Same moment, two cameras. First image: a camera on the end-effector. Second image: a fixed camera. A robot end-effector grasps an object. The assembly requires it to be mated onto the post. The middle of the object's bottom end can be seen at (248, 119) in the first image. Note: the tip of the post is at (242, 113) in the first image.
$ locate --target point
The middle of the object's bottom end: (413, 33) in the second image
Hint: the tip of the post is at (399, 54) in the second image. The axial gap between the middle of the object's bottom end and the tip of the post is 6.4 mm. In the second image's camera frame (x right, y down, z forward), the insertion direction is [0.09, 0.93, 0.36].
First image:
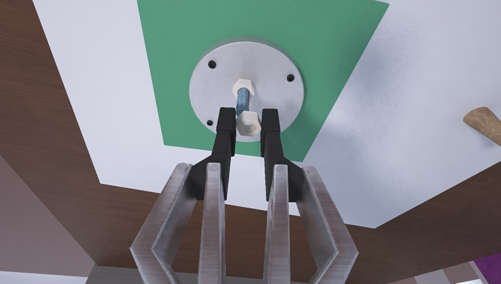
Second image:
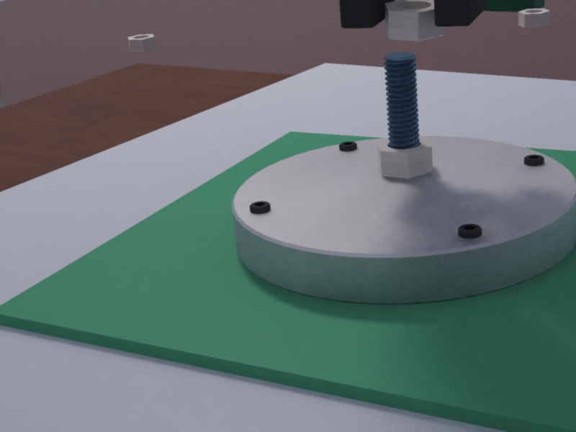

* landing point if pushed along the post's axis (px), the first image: (248, 114)
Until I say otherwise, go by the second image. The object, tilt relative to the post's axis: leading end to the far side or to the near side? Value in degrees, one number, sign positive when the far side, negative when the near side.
4.0
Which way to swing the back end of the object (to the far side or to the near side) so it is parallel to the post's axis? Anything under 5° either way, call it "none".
none
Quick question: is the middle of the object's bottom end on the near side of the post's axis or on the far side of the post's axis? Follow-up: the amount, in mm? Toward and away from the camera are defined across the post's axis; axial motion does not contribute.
1.4 mm to the near side
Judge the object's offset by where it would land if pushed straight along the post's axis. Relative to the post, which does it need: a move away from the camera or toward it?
away
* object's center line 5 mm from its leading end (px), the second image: (413, 16)
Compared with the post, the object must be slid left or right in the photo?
Left
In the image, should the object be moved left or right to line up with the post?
Left
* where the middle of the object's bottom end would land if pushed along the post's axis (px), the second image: (414, 54)
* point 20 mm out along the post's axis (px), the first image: (241, 132)
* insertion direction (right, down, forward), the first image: [0.01, -0.73, 0.69]
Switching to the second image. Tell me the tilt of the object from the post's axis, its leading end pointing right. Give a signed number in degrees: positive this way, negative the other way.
-2.0
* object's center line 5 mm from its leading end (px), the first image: (248, 124)
